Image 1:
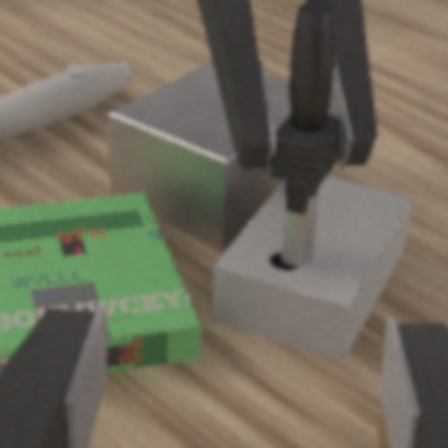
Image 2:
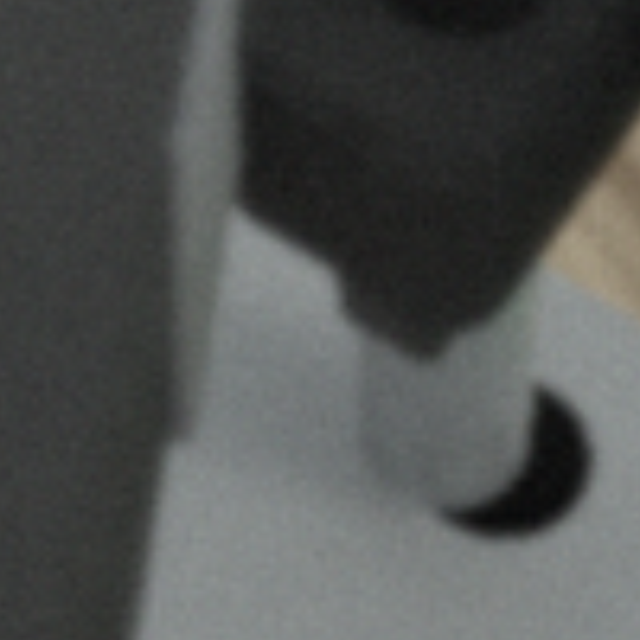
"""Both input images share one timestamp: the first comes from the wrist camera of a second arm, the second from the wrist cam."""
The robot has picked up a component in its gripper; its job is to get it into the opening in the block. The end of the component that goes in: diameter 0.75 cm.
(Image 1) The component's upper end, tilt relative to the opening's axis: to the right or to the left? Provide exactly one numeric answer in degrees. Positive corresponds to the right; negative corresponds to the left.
-1
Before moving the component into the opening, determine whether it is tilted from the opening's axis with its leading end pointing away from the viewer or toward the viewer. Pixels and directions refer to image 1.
Toward
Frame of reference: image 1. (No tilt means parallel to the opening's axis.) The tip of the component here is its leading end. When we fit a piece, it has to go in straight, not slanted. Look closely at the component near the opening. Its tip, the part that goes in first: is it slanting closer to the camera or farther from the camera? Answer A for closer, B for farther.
A
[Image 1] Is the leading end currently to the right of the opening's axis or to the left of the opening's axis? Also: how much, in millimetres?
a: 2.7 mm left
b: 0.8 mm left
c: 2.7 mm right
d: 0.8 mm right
c
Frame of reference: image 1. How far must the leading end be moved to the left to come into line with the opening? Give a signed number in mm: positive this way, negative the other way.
2.7
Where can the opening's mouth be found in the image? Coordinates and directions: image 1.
(285,260)
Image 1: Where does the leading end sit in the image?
(297,257)
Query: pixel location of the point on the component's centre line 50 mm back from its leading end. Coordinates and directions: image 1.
(312,61)
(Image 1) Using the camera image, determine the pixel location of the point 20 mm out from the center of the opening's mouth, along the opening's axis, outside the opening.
(292,188)
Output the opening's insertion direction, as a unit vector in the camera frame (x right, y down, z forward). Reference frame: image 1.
[-0.05, 0.87, 0.49]
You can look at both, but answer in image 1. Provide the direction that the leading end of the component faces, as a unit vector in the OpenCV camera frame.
[-0.04, 0.89, 0.46]
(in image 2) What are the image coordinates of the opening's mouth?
(501,455)
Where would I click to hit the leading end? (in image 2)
(442,433)
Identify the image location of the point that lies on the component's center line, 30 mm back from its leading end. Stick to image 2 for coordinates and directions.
(461,29)
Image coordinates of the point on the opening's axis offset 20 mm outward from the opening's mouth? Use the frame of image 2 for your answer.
(517,187)
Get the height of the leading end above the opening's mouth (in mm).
1.0 mm
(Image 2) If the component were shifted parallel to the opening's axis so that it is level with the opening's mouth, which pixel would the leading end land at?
(441,445)
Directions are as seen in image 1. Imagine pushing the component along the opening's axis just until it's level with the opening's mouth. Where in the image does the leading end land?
(296,261)
